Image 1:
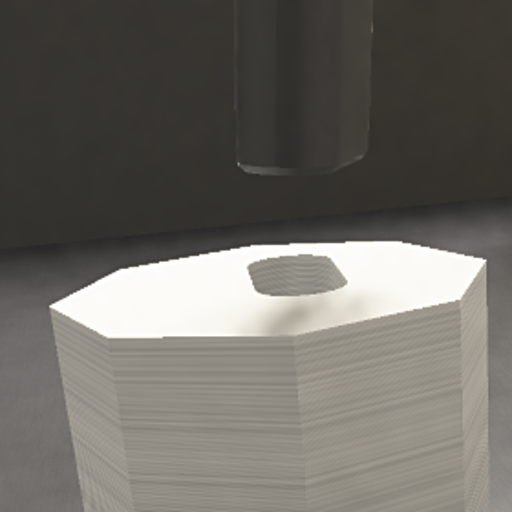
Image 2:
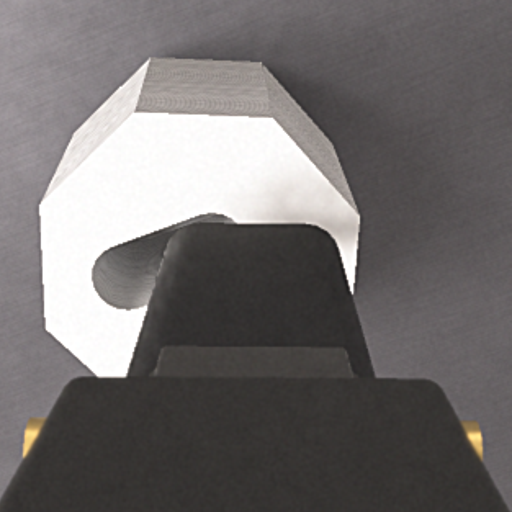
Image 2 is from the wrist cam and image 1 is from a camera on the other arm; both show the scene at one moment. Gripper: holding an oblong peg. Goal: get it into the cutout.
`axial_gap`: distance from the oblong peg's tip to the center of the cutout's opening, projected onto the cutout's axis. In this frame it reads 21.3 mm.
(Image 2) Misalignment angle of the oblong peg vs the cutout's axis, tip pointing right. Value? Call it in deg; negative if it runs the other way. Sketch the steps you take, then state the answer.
Tip at (252, 259)
50 mm back along its center line: (251, 332)
If it were straight, that would be at (261, 357)
The difference has a component of 10.5 px left
At about 5.82 px/mm, that's 10.5 / 5.82 = 1.8 mm
Its tail end leans asin(1.8 / 50) = 2° that way, so its tip points right
Final answer: +2
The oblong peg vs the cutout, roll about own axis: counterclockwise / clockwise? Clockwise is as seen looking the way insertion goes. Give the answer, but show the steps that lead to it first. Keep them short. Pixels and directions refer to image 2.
Across its tip, its midline runs from (171, 258) to (333, 259)
Matched to the cutout, that would run from (176, 285) to (329, 231)
So it's rolled about 20° clockwise
Final answer: Clockwise
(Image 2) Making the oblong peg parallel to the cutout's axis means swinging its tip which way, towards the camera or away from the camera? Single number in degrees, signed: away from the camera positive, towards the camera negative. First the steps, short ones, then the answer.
If it were straight, the oblong peg would be seen about 20° from end-on
It's seen about 14° from end-on
Its tail end leans 20 - 14 = 6° towards the camera, so its tip points away from the camera
Final answer: -6
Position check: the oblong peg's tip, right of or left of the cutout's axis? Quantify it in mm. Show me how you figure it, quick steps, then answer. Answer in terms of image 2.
Tip at (252, 259), cutout at (168, 262)
Gap along the axis ≈ 21.3 mm
Pushed straight in, it lands at (249, 227)
Its miss has a component of 80.3 px right
Scale that way ≈ 4.32 px/mm
Offset = 80.3 / 4.32 = 18.6 mm
Final answer: Right, 18.6 mm
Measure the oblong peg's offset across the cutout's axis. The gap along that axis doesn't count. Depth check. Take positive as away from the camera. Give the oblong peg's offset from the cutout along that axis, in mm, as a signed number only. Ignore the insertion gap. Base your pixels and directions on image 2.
-8.8
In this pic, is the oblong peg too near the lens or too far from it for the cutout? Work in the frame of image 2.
Too near
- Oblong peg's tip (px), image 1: (305, 163)
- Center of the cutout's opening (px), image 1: (294, 273)
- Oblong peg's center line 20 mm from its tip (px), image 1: (307, 27)
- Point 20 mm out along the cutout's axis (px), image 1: (285, 160)
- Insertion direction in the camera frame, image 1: [0.08, 0.91, 0.41]
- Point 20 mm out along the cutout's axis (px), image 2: (165, 293)
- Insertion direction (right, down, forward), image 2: [-0.03, -0.48, 0.88]
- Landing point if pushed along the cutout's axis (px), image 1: (315, 296)
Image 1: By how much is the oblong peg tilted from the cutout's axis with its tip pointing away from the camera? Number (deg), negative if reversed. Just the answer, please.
-1
